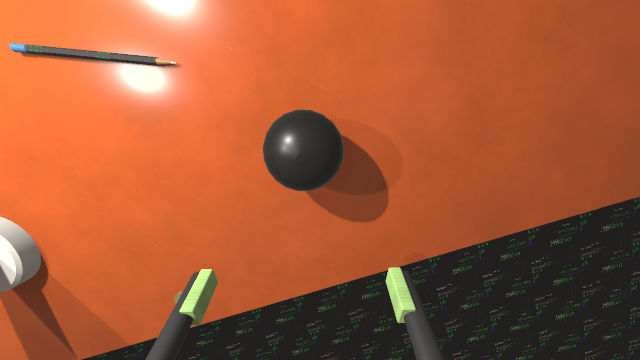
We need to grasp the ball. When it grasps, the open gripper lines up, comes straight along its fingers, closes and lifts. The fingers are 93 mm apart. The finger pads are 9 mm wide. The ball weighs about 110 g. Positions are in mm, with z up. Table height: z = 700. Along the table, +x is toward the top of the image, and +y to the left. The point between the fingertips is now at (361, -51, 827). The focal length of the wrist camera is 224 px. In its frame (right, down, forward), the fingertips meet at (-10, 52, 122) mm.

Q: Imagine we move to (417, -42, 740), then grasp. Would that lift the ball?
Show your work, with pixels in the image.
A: Open fingertips: (243, 150) and (352, 150)
Their height above the table: 40 mm
Way in: clear.
The fingers overlap it by 30 mm from their tips.
Width at the pads: 68 mm
Once gripped, the pads press on it about 10° from head-on.
Weight: about 110 g
Center of mass: (303, 151)
The pads can hold that.
Answer: Yes.

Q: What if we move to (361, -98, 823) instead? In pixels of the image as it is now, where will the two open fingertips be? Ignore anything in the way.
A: (302, 269) and (466, 268)

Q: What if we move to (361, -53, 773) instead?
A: (249, 228) and (369, 227)

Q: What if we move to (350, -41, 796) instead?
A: (224, 257) and (358, 256)
